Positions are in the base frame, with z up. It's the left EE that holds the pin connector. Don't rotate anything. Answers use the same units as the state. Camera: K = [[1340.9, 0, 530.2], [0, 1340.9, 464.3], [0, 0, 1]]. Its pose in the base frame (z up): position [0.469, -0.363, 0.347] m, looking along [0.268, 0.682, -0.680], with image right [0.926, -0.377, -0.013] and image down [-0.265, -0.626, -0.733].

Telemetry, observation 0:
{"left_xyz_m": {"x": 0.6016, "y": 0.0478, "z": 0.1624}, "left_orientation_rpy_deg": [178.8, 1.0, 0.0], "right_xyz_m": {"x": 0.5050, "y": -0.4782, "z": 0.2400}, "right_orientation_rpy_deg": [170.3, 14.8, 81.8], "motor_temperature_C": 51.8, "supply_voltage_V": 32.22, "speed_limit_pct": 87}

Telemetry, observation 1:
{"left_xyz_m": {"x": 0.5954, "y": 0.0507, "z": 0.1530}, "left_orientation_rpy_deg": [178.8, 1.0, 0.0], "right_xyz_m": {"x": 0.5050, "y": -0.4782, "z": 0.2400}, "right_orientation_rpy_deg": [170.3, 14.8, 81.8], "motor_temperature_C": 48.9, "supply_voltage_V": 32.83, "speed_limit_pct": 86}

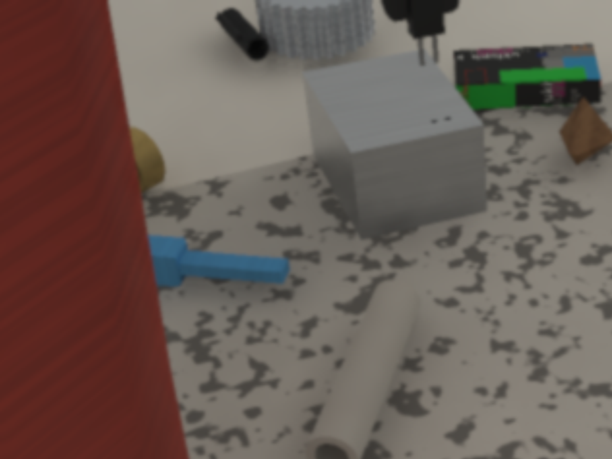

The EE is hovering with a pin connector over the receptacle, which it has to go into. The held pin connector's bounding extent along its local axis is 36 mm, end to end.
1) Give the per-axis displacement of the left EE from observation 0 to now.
{"x": -0.0062, "y": 0.0029, "z": -0.0094}
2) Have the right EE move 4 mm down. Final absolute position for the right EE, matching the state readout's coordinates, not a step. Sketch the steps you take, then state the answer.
Now at {"x": 0.5050, "y": -0.4782, "z": 0.2400}
Move by {"x": 0.0000, "y": 0.0000, "z": -0.0040}
x: 0.5050 + 0.0000 = 0.5050
y: -0.4782 + 0.0000 = -0.4782
z: 0.2400 - 0.0040 = 0.2360
So: {"x": 0.5050, "y": -0.4782, "z": 0.2360}
